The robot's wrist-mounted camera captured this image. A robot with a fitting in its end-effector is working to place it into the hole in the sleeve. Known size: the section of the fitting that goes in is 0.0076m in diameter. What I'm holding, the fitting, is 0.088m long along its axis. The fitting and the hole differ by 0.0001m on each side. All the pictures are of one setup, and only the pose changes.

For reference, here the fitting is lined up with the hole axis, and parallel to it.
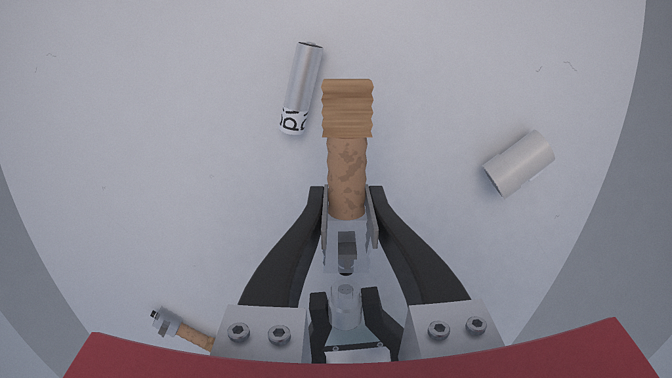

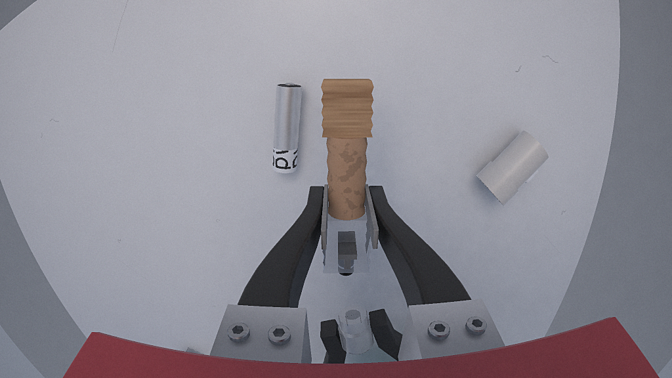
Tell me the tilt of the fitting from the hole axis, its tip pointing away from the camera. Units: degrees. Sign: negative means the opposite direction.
+5
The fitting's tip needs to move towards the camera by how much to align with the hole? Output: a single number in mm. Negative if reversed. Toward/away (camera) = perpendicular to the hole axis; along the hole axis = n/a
+3.0
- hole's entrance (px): [352, 314]
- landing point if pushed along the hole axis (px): [352, 310]
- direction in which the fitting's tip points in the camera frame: [0.01, 0.91, 0.41]

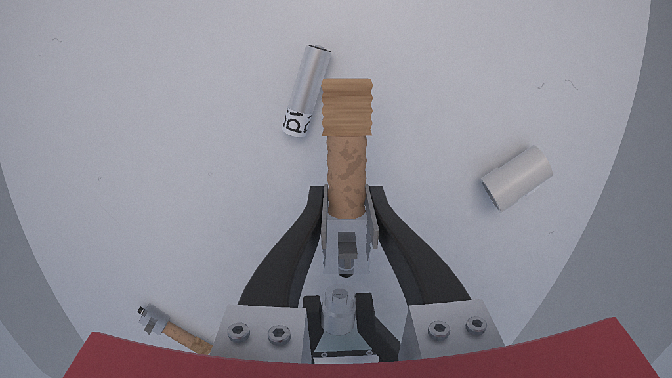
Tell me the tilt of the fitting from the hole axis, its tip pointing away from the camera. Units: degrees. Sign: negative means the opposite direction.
0
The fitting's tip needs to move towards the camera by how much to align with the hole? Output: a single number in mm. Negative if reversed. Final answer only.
+0.2
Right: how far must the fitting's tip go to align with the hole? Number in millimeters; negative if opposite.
-1.9
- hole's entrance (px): [340, 293]
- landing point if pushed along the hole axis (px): [344, 293]
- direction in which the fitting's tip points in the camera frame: [0.01, 0.93, 0.37]

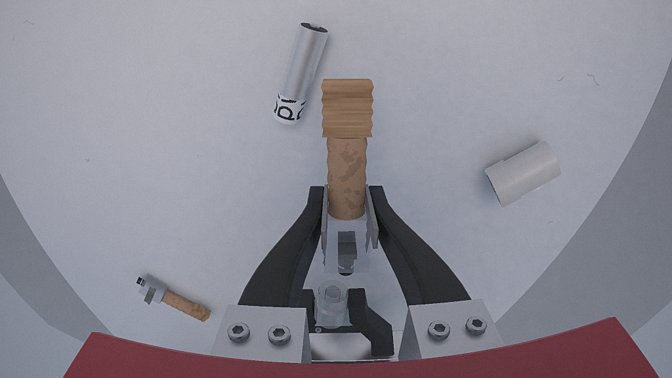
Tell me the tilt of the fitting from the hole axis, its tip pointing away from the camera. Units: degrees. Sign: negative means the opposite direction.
-9
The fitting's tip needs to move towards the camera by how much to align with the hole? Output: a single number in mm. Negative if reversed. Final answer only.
+3.7
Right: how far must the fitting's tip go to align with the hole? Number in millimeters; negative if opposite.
-4.9
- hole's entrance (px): [333, 291]
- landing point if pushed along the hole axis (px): [343, 286]
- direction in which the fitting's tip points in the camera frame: [0.01, 0.91, 0.41]
